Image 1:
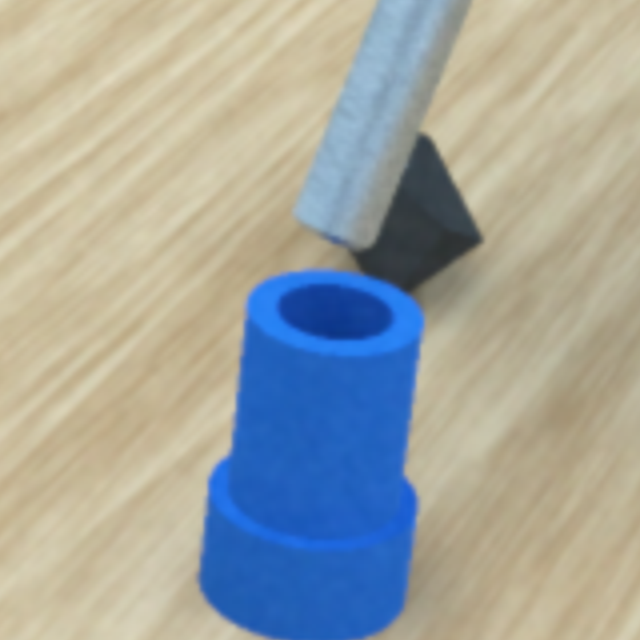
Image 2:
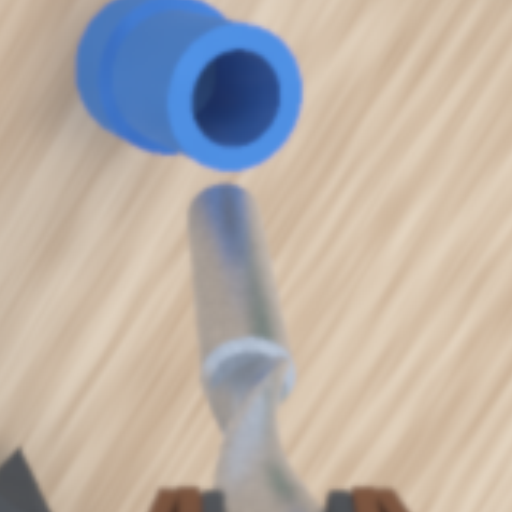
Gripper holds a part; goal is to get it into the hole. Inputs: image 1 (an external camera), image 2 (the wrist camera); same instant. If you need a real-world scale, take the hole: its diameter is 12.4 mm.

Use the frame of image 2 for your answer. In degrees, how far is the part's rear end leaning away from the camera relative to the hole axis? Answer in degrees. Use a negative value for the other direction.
-12
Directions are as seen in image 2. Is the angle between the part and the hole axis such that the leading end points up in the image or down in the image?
up
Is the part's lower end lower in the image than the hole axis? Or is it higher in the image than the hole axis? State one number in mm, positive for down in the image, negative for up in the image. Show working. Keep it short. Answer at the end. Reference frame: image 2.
Leading end at (223, 214), hole at (236, 99)
Gap along the axis ≈ 1.6 mm
Pushed straight in, it lands at (218, 211)
Its miss has a component of 109.6 px down in the image
Scale that way ≈ 7.93 px/mm
Offset = 109.6 / 7.93 = 13.8 mm
Answer: 13.8
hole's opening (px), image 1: (335, 312)
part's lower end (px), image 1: (329, 235)
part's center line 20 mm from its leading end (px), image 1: (398, 65)
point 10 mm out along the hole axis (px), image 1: (345, 226)
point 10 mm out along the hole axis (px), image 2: (271, 111)
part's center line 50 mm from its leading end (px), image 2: (260, 459)
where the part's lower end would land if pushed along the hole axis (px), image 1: (327, 248)
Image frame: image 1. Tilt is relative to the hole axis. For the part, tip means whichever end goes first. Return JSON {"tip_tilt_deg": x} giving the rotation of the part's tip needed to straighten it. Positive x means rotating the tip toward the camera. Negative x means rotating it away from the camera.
{"tip_tilt_deg": -17}
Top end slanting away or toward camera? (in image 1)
away
